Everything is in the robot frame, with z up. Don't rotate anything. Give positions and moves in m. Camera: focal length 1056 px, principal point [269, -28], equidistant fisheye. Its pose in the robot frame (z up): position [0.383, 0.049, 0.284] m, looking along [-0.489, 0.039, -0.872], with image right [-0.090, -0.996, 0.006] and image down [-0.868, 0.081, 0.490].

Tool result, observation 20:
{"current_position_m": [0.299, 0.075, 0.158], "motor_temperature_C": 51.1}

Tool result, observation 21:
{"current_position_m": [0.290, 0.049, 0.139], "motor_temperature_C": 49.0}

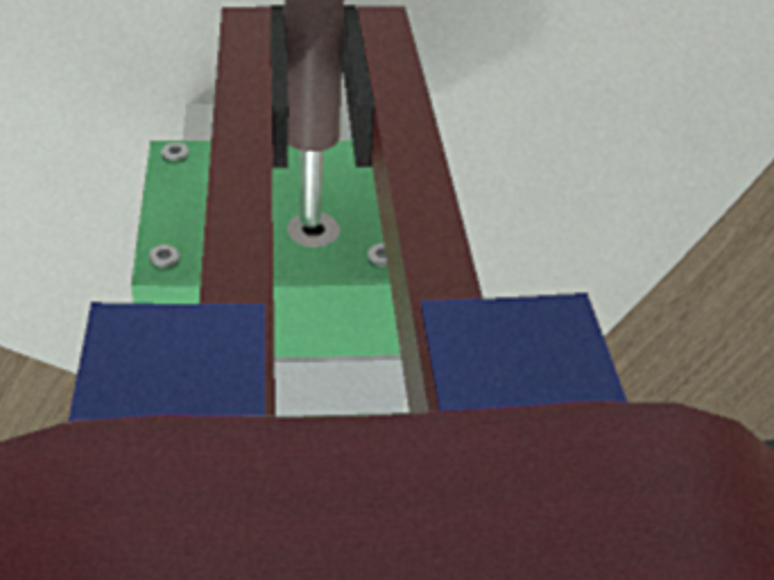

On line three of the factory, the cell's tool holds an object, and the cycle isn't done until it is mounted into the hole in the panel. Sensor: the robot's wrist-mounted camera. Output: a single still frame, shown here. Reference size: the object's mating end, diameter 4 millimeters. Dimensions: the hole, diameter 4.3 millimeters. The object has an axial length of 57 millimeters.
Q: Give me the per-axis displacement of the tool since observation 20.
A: [-0.009, -0.026, -0.019]
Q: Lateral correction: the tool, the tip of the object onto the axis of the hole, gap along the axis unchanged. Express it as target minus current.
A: [0.000, -0.001, 0.000]
